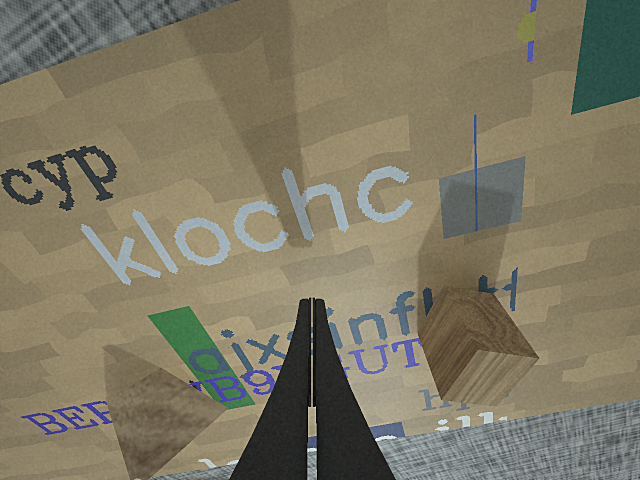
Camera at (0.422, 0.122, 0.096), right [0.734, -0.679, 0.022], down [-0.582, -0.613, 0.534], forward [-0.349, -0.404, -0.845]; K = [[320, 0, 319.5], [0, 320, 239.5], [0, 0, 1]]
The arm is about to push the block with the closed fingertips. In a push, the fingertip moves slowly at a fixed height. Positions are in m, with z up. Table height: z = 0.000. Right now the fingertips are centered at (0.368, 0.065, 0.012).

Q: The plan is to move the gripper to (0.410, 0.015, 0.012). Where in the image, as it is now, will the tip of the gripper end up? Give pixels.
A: (485, 316)

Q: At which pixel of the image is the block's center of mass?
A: (469, 343)

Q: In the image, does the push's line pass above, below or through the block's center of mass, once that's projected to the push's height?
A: Above it

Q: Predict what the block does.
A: It slides, and turns clockwise by about 50° (seen from above).

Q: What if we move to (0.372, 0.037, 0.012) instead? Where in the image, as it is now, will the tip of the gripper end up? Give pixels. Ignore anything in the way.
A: (368, 336)

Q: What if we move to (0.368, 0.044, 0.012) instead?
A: (349, 332)
